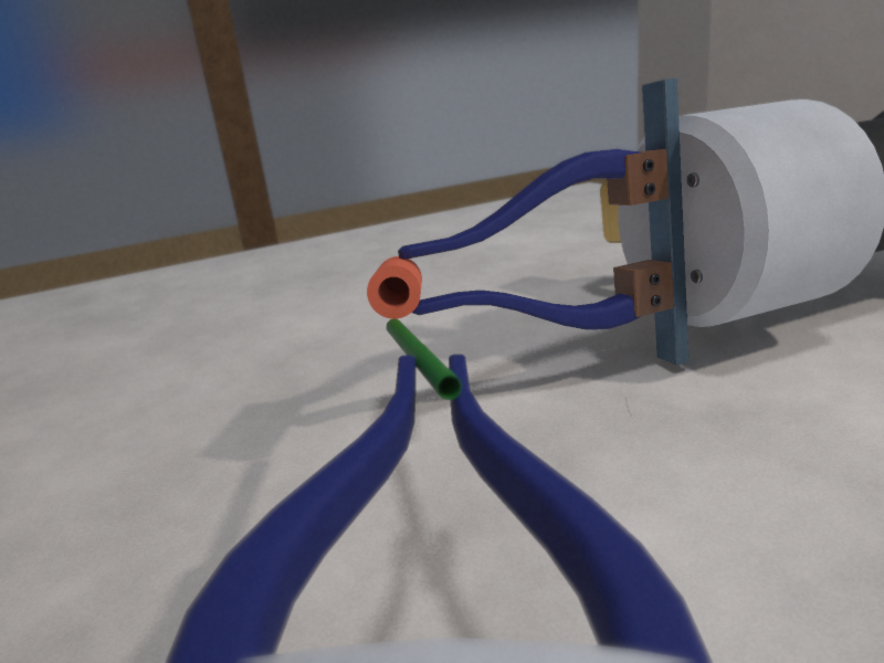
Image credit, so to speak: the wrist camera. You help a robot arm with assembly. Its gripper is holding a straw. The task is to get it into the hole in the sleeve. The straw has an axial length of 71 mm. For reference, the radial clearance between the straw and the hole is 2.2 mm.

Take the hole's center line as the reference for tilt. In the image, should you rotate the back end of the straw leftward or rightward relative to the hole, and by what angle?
Leftward, 11°
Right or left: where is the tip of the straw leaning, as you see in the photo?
left
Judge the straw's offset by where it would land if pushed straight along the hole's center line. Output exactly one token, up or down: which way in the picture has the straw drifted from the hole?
down
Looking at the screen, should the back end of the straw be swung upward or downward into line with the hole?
downward
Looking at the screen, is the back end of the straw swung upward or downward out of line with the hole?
upward
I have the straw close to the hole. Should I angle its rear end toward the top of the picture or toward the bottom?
Bottom
